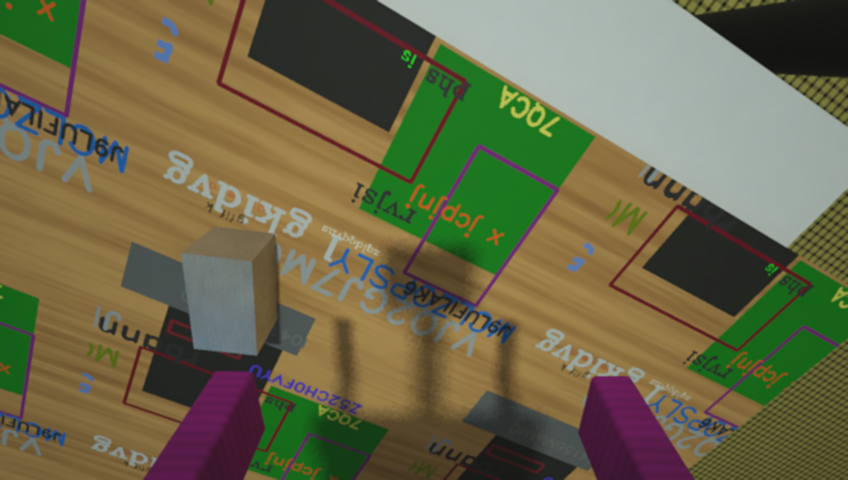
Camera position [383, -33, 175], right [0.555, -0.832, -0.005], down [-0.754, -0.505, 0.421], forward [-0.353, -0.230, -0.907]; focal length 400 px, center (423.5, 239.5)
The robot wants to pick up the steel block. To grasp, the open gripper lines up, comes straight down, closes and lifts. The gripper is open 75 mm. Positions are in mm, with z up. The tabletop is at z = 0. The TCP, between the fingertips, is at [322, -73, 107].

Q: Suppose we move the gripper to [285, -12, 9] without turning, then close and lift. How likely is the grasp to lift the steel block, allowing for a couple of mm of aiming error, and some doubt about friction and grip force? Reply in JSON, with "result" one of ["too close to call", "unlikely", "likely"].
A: {"result": "unlikely"}

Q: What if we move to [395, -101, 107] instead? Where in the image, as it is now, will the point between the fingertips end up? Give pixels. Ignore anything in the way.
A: [769, 219]

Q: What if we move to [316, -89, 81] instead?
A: [453, 370]

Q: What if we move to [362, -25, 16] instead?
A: [377, 94]

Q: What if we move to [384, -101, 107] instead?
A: [719, 265]
